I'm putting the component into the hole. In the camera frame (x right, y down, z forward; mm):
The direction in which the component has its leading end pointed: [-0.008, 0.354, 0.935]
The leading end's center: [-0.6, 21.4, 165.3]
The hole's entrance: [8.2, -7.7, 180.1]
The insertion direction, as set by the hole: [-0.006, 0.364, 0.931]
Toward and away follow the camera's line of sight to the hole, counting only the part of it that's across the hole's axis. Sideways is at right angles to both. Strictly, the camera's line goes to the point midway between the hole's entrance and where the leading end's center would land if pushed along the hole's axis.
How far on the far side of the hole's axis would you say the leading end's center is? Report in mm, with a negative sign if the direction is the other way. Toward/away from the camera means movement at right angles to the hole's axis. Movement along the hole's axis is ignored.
-33.1
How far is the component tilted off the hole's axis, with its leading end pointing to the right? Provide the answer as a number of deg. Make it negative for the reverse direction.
0
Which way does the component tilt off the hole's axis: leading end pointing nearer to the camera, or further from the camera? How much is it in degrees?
further, 1°
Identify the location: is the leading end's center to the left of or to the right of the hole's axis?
left
